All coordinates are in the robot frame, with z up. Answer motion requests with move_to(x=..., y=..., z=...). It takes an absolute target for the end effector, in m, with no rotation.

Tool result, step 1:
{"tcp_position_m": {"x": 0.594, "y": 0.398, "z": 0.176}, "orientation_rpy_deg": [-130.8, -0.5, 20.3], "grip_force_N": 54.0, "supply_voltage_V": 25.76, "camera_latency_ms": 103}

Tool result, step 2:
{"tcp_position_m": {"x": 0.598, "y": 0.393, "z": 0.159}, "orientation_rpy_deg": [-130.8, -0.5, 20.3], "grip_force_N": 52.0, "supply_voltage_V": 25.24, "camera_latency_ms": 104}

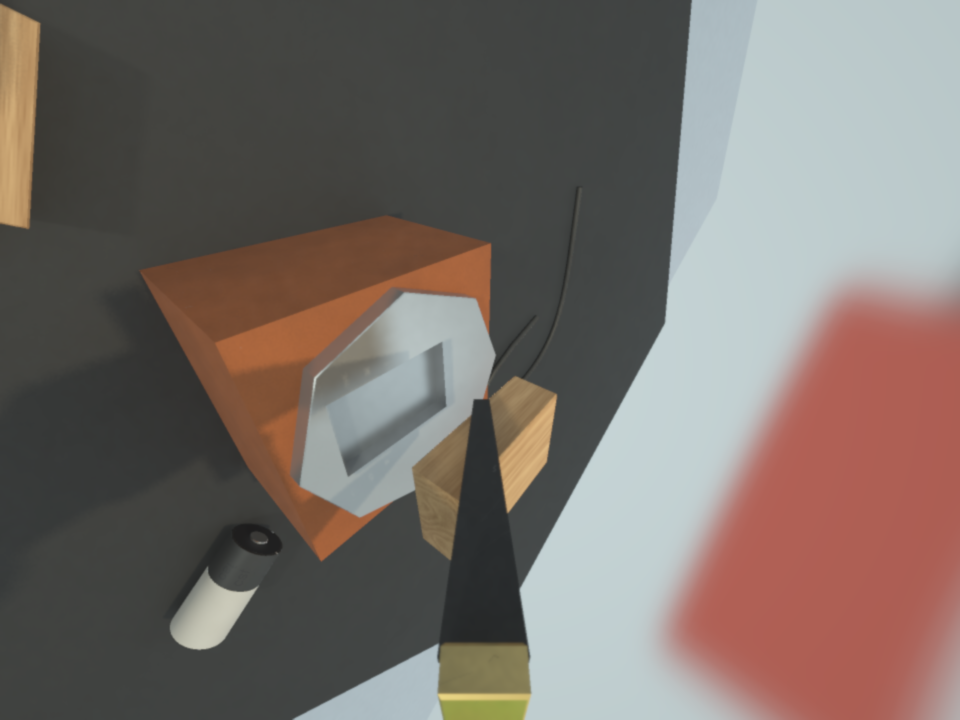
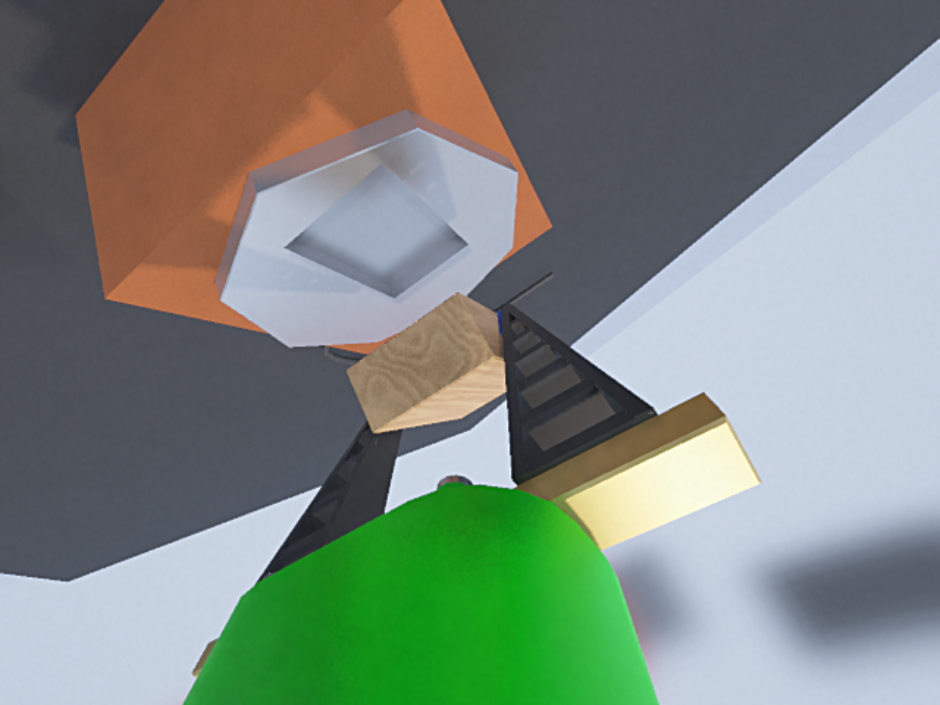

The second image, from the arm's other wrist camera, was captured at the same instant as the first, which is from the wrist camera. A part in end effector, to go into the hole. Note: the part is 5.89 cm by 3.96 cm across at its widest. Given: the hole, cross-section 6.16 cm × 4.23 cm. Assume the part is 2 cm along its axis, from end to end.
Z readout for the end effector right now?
0.159
